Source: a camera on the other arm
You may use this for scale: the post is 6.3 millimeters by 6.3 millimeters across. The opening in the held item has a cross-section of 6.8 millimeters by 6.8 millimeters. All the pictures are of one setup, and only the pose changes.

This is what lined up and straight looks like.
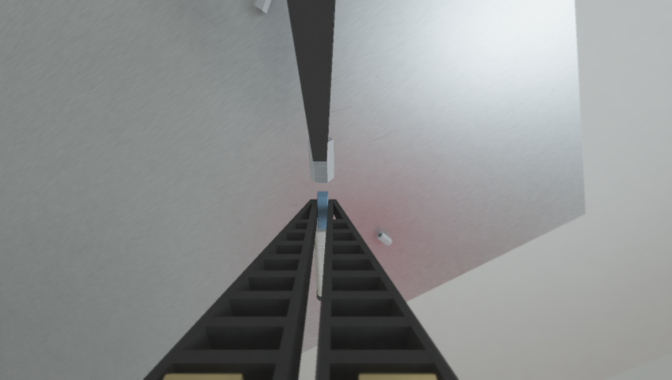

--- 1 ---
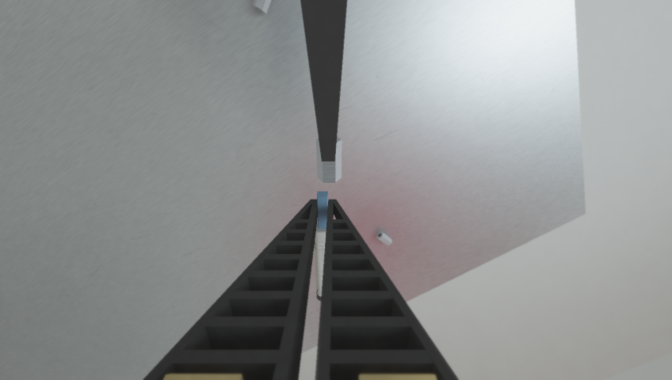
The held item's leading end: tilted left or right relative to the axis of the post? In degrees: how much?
0°
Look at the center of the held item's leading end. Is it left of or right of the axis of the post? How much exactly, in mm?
right, 4.3 mm
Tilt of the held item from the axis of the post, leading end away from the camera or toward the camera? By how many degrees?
0°

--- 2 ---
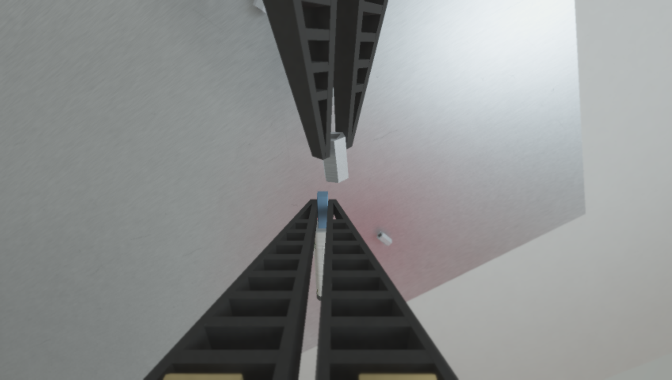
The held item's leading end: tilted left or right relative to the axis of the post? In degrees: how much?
right, 6°
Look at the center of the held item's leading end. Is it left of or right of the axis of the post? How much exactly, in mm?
right, 8.0 mm
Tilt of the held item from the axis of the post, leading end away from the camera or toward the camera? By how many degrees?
away, 2°

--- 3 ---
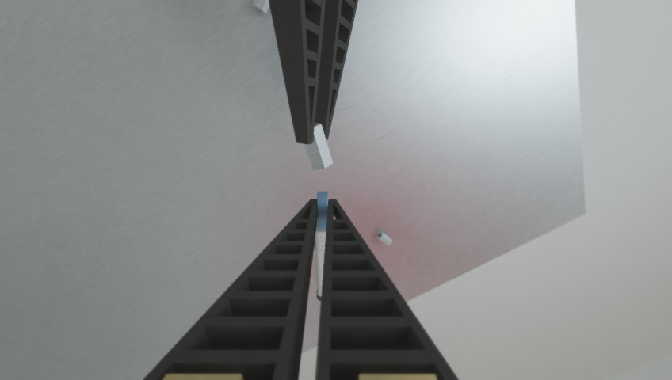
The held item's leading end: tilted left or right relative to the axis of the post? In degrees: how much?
right, 15°
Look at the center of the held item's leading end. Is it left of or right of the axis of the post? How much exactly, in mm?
right, 0.2 mm
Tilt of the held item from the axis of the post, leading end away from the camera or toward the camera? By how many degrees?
toward, 6°

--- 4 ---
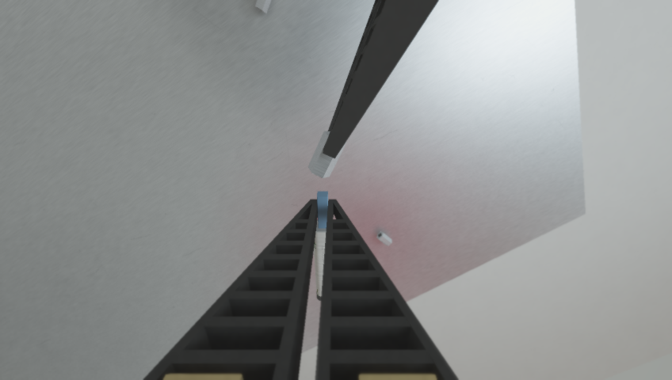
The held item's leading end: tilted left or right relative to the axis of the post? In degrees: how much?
left, 25°
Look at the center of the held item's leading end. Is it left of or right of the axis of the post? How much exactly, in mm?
left, 1.8 mm
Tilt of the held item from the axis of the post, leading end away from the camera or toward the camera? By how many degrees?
toward, 1°

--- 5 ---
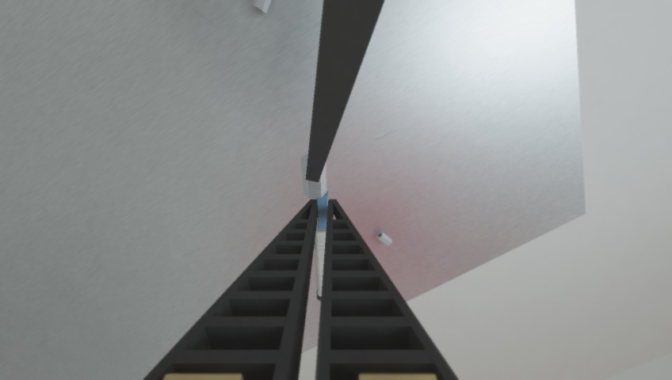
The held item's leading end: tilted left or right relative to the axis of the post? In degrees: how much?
0°
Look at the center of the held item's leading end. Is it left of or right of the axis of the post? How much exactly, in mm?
left, 4.3 mm
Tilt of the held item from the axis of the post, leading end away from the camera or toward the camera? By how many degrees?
away, 1°

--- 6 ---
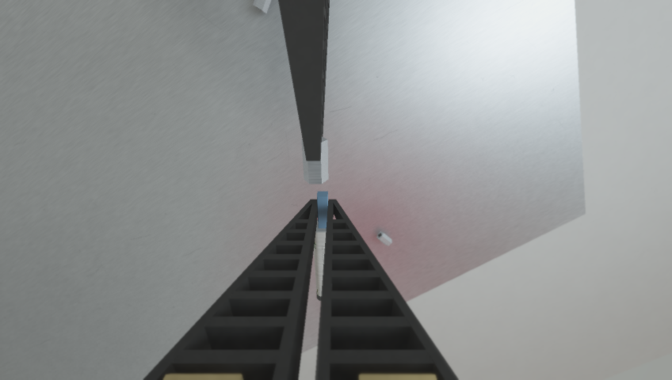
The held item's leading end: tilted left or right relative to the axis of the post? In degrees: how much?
0°
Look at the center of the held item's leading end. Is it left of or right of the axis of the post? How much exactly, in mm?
left, 3.3 mm
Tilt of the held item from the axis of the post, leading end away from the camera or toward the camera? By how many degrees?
toward, 3°

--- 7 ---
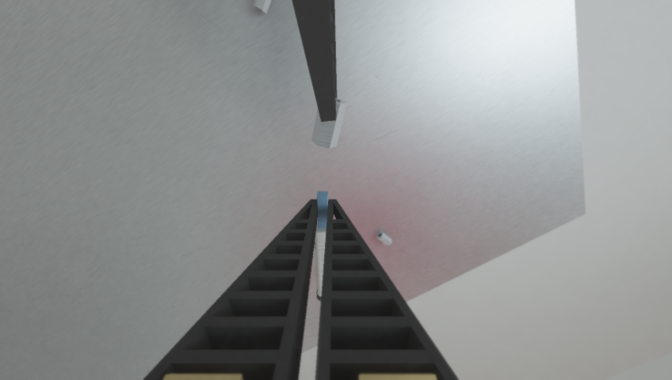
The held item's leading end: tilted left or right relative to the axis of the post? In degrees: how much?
left, 13°
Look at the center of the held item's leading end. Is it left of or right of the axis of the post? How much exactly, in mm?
right, 1.7 mm
